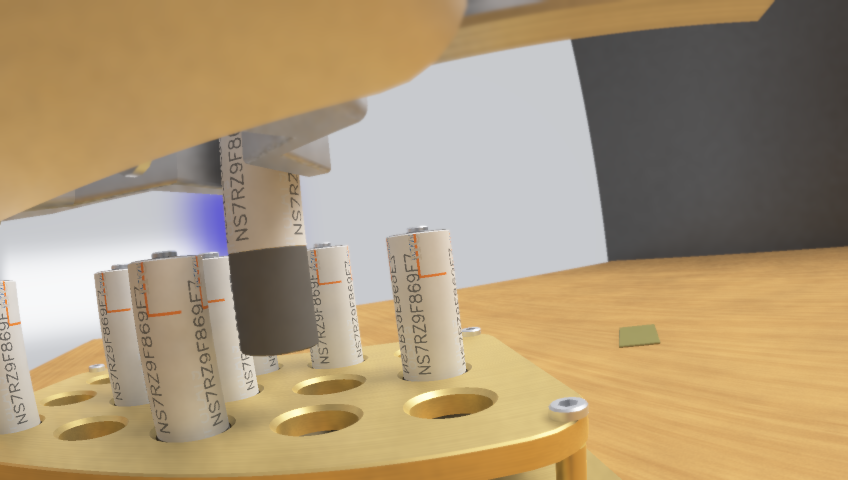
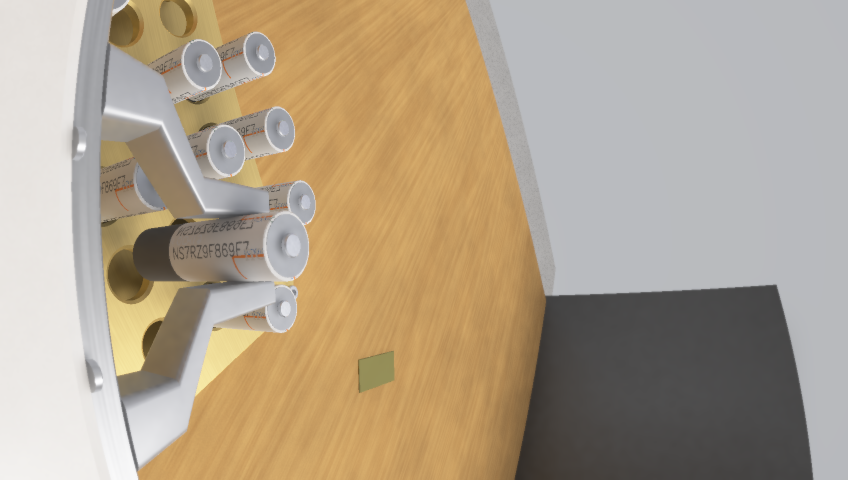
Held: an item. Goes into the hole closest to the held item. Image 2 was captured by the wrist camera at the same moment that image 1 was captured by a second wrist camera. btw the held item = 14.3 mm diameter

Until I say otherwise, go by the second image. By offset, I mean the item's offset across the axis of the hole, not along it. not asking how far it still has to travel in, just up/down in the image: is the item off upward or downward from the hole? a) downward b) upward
b
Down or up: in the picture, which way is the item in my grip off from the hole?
up
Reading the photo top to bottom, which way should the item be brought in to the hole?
Toward the bottom
